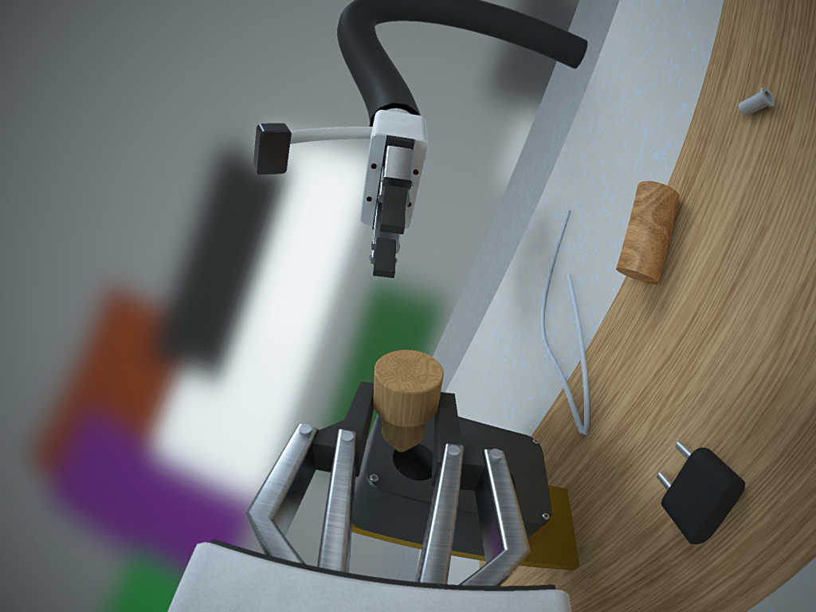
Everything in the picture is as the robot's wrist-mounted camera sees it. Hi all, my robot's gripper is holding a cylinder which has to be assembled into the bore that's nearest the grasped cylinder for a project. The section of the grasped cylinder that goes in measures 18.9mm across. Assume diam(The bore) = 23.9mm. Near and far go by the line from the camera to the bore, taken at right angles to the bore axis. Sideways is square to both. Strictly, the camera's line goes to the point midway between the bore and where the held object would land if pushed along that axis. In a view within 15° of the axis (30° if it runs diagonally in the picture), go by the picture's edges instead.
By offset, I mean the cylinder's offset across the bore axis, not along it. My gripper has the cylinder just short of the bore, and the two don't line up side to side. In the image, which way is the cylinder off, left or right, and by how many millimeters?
Left, 9 mm
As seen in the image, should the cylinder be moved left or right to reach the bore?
Right
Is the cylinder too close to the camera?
Yes.
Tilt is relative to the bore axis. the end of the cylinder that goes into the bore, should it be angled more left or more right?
left
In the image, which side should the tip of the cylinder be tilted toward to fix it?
Left
